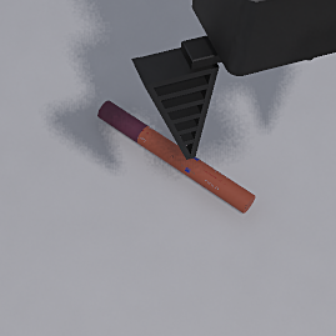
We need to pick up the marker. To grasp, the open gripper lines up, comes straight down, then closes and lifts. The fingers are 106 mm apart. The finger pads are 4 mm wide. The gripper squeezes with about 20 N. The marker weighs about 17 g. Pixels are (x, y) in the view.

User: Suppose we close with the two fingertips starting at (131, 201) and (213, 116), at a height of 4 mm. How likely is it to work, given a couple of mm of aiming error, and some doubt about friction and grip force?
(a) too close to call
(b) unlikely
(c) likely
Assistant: c
